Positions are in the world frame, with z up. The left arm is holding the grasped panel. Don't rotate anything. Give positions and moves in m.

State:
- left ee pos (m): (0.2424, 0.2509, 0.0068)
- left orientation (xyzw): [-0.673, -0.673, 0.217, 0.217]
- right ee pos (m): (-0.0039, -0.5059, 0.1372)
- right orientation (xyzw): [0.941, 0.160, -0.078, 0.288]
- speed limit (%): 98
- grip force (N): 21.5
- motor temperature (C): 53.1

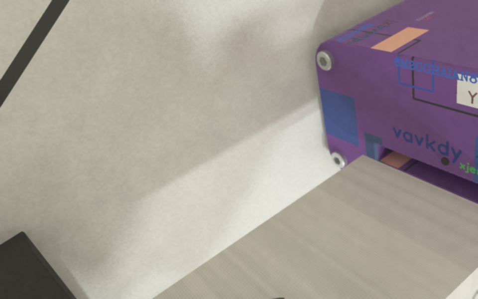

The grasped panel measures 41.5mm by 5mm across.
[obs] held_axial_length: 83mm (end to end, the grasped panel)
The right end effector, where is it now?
(-0.0039, -0.5059, 0.1372)

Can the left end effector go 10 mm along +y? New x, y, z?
(0.2424, 0.2609, 0.0068)
